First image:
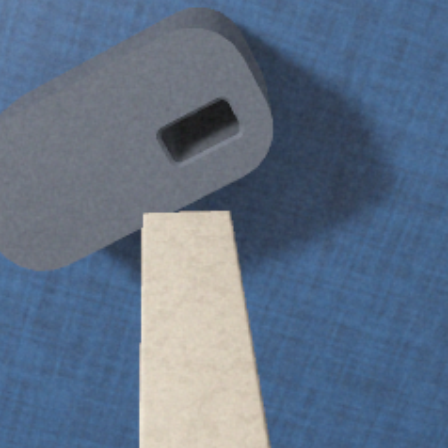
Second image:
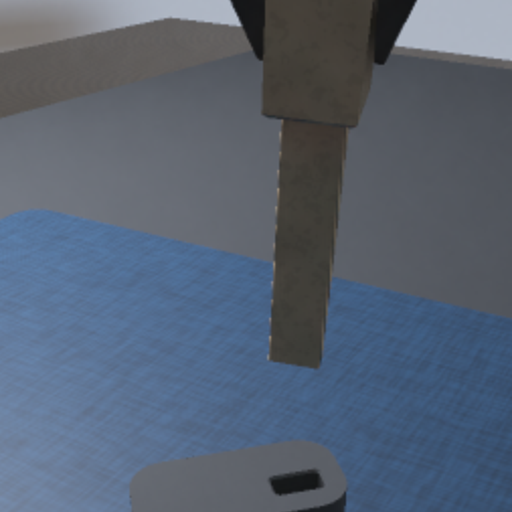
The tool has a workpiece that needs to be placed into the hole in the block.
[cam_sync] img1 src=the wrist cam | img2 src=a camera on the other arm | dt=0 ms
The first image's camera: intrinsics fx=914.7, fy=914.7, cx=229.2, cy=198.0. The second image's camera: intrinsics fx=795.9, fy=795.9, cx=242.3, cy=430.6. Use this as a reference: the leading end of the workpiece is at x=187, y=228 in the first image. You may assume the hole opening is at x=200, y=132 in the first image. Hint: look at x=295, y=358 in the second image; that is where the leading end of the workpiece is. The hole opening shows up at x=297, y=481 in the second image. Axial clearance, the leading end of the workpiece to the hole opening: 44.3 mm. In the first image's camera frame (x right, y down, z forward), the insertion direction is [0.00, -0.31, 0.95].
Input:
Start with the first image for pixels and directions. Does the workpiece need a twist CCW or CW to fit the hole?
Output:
It needs a 28° twist CCW.
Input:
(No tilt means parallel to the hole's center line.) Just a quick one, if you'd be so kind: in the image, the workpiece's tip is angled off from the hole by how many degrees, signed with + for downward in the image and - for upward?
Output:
-8°
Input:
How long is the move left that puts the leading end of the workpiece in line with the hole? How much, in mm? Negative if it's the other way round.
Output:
-1
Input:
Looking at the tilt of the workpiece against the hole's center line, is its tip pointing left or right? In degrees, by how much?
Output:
Left, 4°
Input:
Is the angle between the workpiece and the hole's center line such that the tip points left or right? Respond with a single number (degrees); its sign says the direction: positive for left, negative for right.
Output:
4
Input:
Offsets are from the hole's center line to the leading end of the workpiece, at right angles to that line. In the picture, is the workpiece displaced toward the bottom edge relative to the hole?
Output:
Yes
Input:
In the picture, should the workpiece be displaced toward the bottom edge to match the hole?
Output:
No
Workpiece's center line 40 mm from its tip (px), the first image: x=199, y=396
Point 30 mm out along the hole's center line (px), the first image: x=195, y=176
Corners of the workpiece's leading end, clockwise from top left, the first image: x=142, y=213, x=230, y=210, x=230, y=243, x=143, y=246
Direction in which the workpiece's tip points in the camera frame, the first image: [-0.08, -0.44, 0.89]
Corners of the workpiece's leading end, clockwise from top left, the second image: x=272, y=347, x=322, y=355, x=318, y=369, x=267, y=360
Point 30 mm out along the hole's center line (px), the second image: x=299, y=396
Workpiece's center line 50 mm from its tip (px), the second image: x=311, y=177
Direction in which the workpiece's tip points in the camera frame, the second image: [-0.02, 0.71, 0.71]
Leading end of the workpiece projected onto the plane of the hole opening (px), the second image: x=292, y=489
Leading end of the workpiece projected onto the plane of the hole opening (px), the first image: x=197, y=151
